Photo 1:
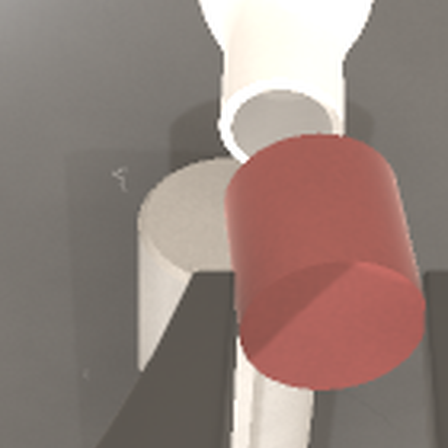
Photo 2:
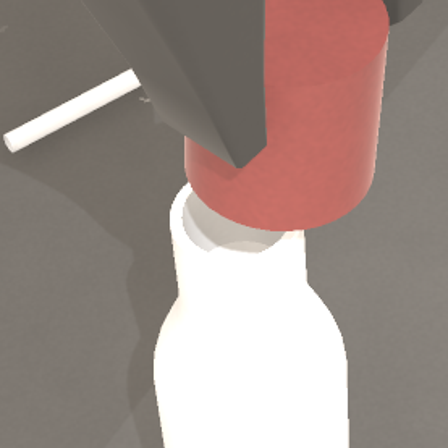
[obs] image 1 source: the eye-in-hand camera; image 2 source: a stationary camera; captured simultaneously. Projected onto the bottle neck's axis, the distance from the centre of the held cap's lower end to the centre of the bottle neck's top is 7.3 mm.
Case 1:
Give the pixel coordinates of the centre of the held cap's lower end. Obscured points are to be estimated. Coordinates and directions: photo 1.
(310, 198)

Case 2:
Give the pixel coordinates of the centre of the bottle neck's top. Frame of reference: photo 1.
(281, 129)

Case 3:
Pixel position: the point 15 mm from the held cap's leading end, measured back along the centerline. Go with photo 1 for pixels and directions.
(329, 301)

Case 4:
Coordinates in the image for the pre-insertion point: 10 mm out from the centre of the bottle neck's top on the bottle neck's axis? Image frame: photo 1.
(279, 193)

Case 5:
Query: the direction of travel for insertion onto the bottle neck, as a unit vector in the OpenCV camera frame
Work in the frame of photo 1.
[-0.01, -0.72, 0.69]

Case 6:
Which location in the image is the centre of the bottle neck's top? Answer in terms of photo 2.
(236, 214)

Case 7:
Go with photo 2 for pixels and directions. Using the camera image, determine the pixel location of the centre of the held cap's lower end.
(279, 164)

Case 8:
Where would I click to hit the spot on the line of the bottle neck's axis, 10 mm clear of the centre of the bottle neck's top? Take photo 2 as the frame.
(230, 149)

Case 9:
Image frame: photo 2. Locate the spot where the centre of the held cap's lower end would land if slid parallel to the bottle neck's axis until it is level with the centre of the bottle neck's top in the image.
(282, 211)

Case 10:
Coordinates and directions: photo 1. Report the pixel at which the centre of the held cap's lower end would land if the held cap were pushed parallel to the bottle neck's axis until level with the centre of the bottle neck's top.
(311, 153)

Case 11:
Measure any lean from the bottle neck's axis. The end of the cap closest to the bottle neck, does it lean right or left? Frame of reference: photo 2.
It leans left.

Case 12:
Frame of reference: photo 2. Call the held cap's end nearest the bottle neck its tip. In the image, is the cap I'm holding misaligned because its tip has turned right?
No

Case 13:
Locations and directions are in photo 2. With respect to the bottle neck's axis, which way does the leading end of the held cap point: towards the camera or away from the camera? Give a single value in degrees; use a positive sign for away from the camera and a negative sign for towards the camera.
-5.4
